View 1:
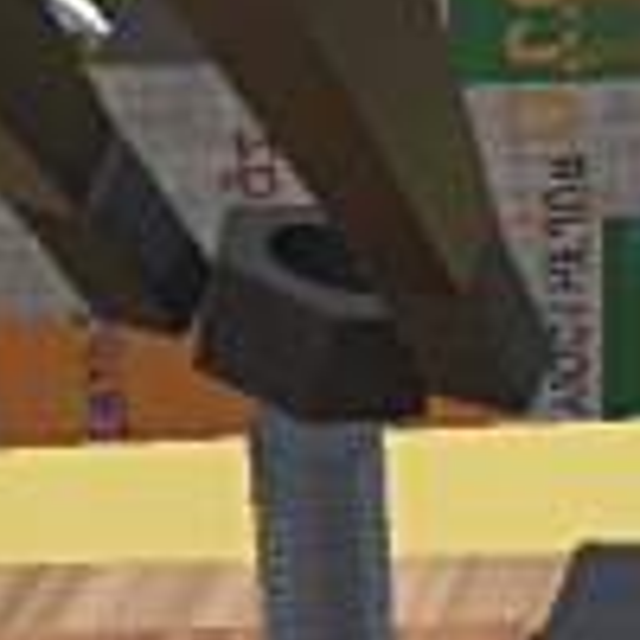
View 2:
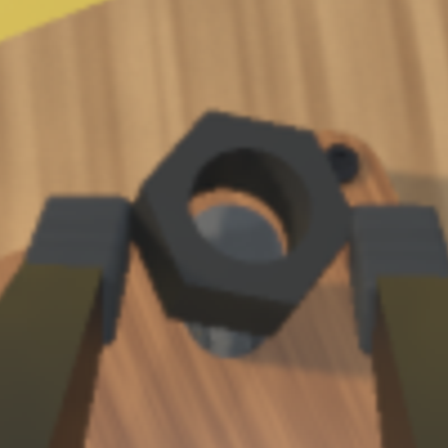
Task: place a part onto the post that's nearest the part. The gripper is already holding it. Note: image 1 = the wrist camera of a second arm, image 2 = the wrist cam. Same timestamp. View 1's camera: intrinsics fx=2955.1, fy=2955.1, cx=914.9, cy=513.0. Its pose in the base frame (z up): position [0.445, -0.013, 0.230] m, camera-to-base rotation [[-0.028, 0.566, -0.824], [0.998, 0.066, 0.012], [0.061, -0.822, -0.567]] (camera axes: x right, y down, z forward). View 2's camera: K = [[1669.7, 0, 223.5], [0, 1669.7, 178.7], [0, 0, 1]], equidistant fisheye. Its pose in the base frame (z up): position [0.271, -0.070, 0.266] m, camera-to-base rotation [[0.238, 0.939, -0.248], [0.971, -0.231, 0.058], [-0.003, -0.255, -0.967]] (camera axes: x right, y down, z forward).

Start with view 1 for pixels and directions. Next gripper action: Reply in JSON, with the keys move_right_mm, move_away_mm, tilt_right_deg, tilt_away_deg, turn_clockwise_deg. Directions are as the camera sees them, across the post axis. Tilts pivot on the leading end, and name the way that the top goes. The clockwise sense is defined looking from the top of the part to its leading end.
{"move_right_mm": 0.0, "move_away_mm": 0.0, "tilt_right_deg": -16, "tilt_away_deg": -4, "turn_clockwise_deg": 0}
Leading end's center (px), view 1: (311, 365)
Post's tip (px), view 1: (314, 418)
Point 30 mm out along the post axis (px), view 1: (294, 100)
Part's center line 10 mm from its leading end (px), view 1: (338, 260)
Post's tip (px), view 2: (229, 255)
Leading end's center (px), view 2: (229, 244)
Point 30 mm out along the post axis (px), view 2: (229, 184)
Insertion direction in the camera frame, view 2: [0.00, 0.25, 0.97]
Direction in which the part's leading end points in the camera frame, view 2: [-0.21, 0.42, 0.88]
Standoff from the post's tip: 5.3 mm
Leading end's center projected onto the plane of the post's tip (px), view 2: (229, 255)
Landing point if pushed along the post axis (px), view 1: (314, 418)
